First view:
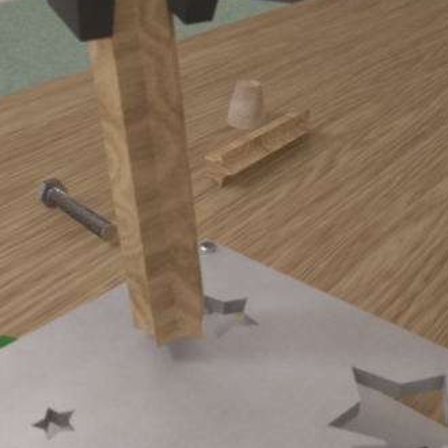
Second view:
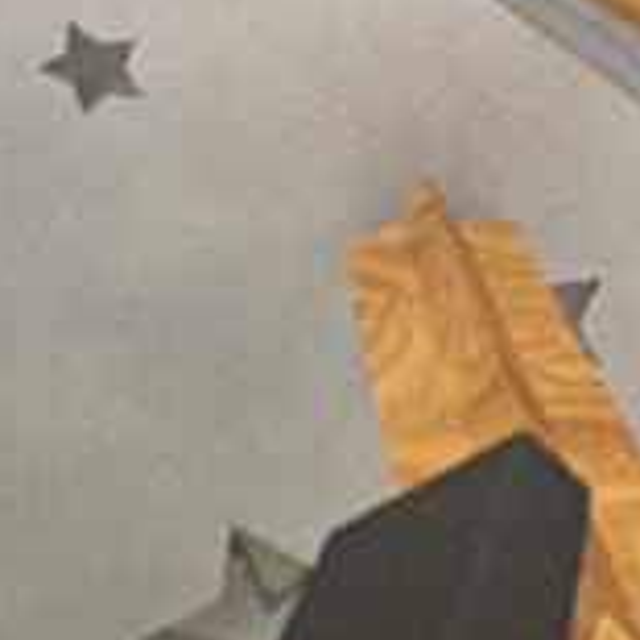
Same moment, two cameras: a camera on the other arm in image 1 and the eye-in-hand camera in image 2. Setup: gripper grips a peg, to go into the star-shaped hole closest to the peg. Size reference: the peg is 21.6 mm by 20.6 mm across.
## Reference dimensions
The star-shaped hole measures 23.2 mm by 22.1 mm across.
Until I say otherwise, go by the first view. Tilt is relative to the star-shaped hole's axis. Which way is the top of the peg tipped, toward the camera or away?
away
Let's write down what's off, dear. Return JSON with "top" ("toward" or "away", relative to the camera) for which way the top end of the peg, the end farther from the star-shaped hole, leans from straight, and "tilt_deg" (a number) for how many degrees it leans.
{"top": "away", "tilt_deg": 5}
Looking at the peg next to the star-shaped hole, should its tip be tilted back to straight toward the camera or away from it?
Its tip should be tilted back away from the camera.
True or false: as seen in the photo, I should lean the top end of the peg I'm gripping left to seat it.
False
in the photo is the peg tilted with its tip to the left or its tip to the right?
right
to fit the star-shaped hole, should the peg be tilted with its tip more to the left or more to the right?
left
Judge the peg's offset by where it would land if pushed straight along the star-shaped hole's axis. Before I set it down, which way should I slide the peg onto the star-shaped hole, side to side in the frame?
Right
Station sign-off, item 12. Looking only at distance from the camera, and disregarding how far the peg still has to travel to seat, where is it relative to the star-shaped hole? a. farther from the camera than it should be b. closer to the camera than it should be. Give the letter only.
b
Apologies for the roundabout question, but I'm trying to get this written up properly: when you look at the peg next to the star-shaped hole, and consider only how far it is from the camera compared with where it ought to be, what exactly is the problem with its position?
It's too close to the camera
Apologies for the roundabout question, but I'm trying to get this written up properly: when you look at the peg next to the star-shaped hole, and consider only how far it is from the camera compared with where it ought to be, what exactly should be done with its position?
Move it farther from the camera
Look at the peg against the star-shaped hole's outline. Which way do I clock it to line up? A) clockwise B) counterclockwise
B
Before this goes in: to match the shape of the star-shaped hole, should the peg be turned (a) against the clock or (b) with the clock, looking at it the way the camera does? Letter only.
a
